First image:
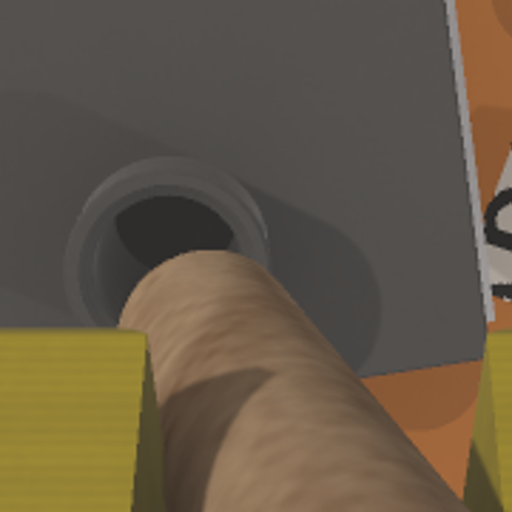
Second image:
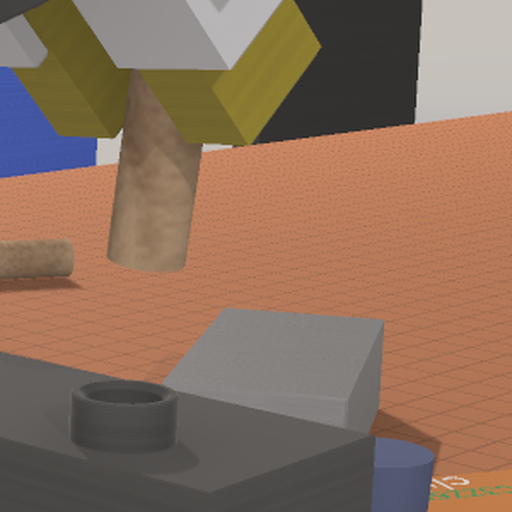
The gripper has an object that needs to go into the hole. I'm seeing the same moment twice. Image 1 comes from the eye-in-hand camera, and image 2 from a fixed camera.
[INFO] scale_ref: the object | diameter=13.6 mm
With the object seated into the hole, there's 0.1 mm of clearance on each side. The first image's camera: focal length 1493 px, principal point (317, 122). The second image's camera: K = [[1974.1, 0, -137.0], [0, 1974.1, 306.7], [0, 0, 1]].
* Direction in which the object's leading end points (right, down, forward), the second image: [-0.08, 0.94, 0.34]
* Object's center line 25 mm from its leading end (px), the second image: (165, 118)
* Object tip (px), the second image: (145, 259)
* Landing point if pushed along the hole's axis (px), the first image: (209, 268)
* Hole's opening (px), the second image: (124, 392)
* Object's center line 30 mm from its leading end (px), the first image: (287, 482)
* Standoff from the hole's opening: 24.4 mm
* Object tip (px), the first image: (207, 338)
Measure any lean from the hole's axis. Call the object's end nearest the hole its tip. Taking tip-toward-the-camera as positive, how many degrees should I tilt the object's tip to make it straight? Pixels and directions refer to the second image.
6.9 degrees
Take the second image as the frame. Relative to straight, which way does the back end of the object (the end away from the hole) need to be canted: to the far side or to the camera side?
Far side
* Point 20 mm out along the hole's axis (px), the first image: (159, 328)
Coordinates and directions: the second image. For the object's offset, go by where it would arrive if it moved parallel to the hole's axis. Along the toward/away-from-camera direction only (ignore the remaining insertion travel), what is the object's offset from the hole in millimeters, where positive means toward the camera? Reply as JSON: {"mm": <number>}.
{"mm": 2.5}
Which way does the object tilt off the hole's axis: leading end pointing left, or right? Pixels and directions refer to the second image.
Left
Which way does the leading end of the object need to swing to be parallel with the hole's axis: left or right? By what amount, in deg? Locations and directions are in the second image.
Right, 5.6°
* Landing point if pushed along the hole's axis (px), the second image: (140, 396)
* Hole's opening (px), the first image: (167, 272)
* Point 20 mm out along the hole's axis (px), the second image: (128, 280)
